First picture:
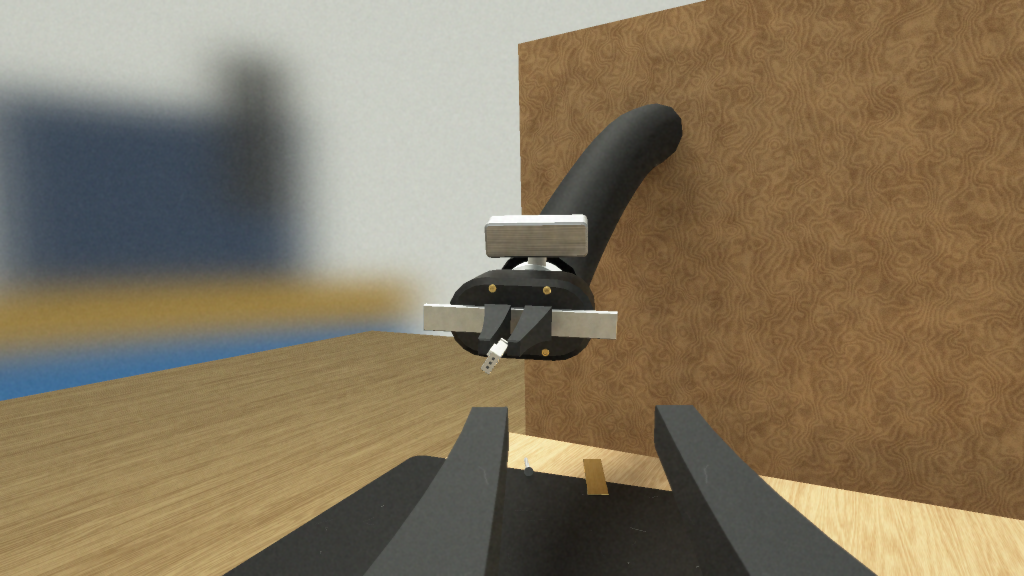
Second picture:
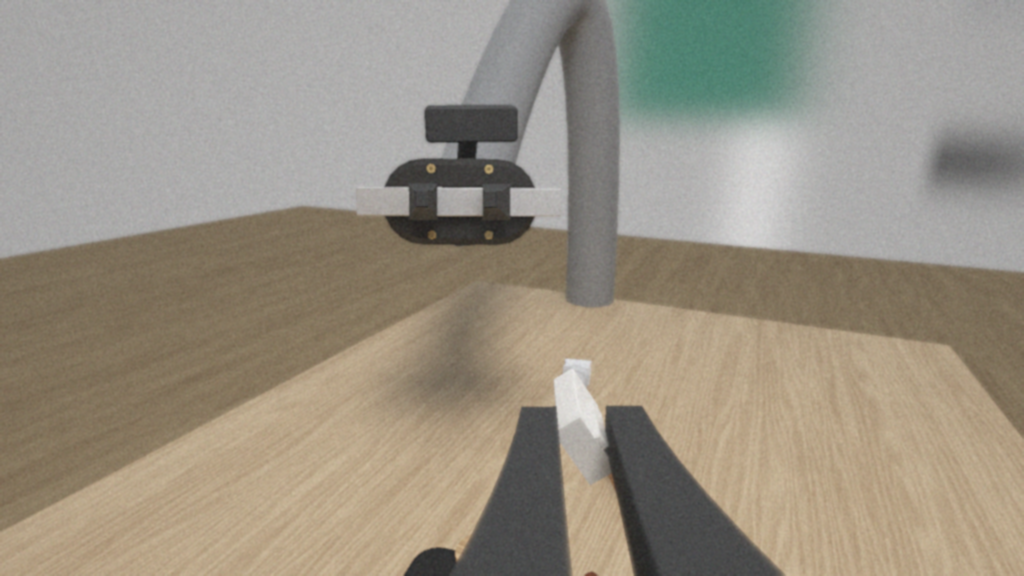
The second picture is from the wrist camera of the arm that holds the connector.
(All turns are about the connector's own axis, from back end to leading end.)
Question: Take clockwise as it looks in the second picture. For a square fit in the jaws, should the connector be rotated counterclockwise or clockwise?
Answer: Clockwise
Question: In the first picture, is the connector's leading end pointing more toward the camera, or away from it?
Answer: Toward
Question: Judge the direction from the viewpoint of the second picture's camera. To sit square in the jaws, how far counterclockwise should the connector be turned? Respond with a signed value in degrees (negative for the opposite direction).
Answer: -32
